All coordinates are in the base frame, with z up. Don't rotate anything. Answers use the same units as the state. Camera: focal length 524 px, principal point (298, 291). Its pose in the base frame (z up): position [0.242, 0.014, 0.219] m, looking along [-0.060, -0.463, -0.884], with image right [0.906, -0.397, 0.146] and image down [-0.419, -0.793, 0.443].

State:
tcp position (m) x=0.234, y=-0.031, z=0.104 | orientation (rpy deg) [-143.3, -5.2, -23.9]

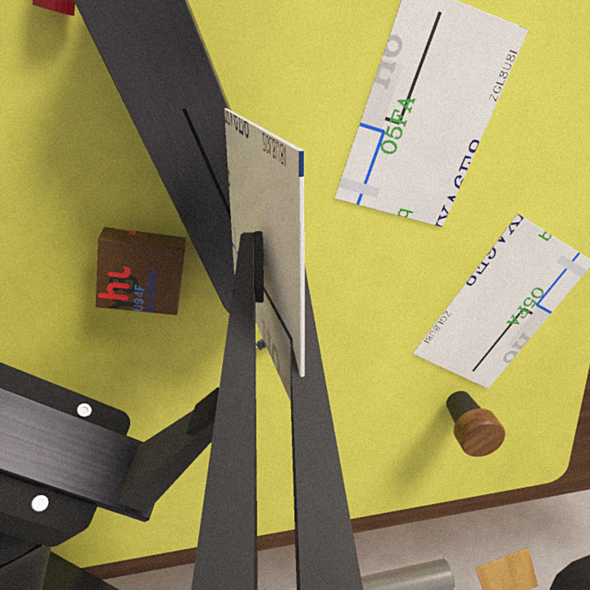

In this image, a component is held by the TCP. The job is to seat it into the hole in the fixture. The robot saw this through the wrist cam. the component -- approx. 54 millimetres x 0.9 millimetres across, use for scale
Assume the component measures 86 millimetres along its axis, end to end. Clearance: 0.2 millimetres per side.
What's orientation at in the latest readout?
[-143.3, -5.2, -23.9]
